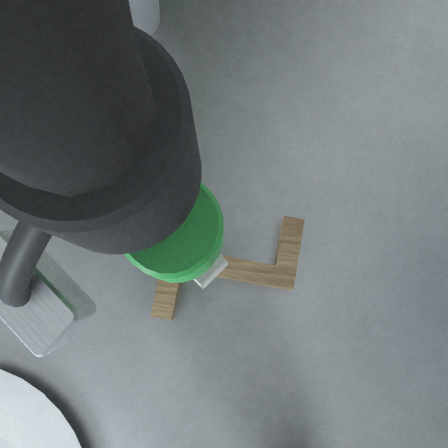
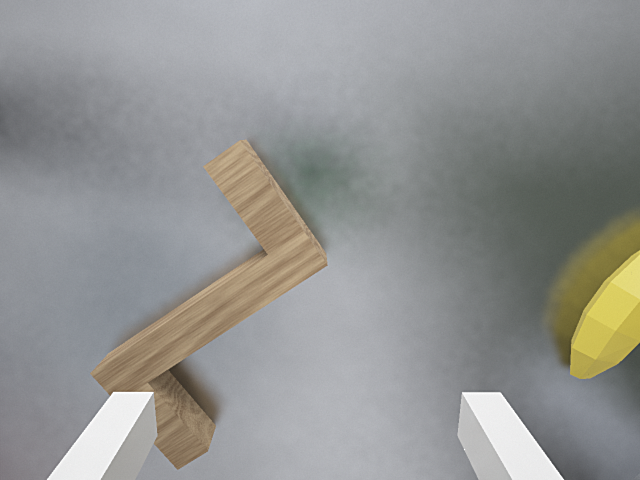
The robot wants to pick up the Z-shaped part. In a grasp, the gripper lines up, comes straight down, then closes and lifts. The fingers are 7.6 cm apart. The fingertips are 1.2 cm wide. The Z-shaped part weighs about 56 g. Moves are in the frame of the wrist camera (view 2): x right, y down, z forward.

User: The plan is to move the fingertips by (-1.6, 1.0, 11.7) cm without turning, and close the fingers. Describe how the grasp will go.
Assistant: A finger hits the Z-shaped part on the way in.

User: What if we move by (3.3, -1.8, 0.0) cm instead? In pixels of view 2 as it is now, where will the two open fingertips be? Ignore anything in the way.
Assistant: (287, 339) and (589, 341)

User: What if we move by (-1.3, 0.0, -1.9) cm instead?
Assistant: (56, 451) and (426, 450)

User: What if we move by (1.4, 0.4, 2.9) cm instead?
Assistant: (233, 388) and (473, 388)

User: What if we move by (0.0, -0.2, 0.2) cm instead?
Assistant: (159, 402) and (456, 402)

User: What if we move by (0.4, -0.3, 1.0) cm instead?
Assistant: (184, 388) and (463, 389)

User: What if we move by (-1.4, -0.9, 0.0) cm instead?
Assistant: (98, 378) and (402, 379)

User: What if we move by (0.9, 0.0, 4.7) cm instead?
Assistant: (229, 360) and (441, 361)

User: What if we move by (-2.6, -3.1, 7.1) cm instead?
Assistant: (157, 269) and (341, 271)
